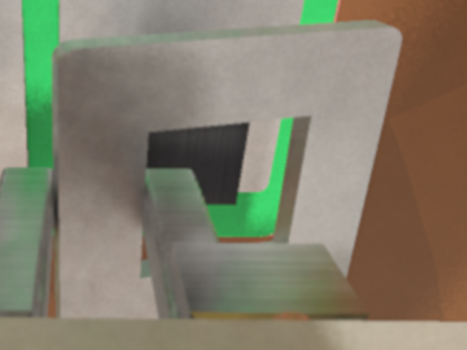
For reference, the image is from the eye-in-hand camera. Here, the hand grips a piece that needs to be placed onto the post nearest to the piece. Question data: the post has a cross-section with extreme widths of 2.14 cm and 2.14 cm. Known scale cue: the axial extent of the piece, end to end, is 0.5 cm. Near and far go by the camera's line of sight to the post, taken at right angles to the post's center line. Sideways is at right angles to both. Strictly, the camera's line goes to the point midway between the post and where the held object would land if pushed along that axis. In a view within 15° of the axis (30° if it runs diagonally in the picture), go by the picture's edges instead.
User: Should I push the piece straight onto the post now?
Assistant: Not yet. Swing the piece's back end 13.8° to the left, pivoting on its leading end. Shift the piece 6.1 mm away from the viewer. Then push it straight on.
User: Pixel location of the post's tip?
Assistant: (192, 164)
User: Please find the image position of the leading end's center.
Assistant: (211, 185)
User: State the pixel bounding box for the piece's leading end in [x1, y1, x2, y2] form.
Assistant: [50, 18, 384, 334]
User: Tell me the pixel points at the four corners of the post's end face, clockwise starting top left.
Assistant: (146, 119), (250, 120), (236, 205), (139, 204)
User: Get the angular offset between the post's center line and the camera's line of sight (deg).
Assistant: 34.0
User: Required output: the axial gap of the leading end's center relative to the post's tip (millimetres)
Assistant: 17.4
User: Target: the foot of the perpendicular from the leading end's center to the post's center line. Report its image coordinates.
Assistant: (208, 213)
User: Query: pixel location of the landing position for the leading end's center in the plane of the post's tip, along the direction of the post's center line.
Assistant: (194, 137)
